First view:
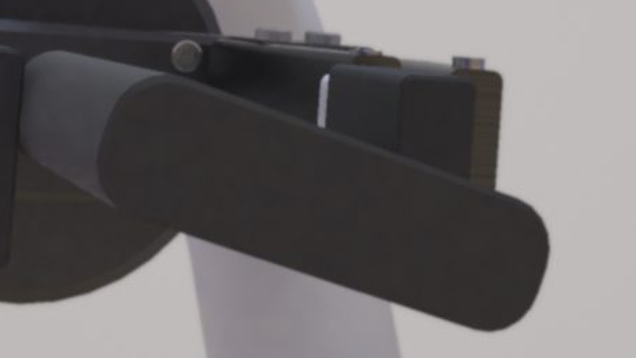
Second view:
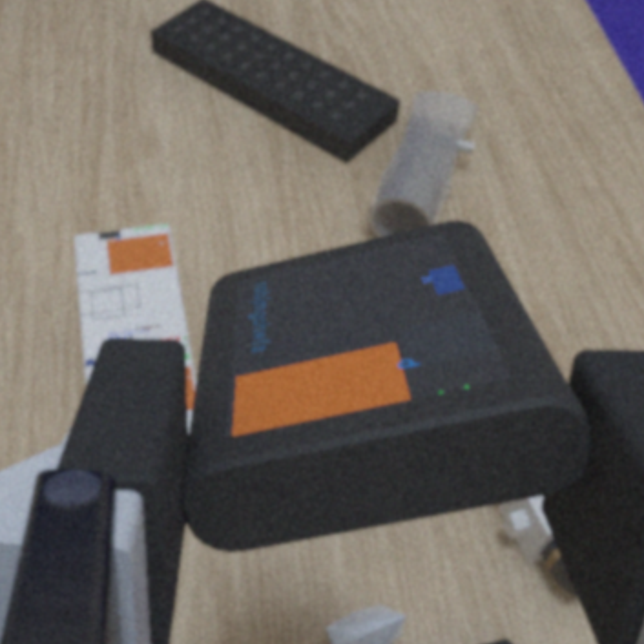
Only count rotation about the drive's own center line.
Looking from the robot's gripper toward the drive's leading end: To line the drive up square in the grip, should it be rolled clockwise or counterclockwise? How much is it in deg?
16° clockwise
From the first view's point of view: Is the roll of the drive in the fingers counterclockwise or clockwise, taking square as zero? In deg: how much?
16° clockwise
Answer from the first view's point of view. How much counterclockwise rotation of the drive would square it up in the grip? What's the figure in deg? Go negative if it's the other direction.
16
